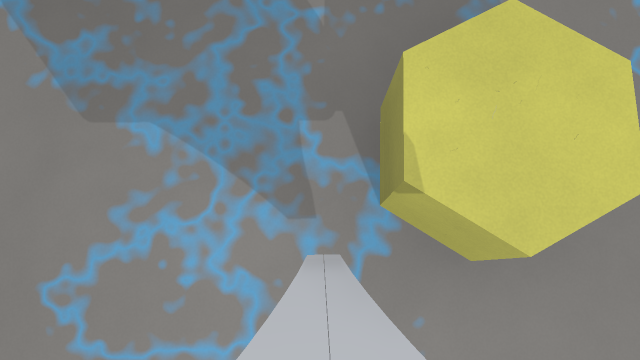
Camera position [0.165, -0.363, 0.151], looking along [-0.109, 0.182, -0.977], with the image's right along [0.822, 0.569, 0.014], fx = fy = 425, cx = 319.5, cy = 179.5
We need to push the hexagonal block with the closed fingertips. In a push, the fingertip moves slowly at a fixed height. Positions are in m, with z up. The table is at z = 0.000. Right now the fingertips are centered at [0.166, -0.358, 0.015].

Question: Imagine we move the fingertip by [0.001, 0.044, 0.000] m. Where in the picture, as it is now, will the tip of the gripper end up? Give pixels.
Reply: [401, 152]

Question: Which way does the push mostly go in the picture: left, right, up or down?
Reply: up

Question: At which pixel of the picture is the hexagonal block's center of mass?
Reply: [490, 141]

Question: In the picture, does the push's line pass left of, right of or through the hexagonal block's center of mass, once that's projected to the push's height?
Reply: Left of it

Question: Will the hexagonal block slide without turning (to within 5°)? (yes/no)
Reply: no

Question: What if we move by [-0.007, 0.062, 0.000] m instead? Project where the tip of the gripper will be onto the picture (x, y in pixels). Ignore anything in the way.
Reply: [408, 96]

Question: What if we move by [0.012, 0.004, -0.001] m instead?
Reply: [361, 273]

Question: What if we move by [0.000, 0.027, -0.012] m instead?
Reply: [366, 197]

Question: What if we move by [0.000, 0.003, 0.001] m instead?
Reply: [328, 254]
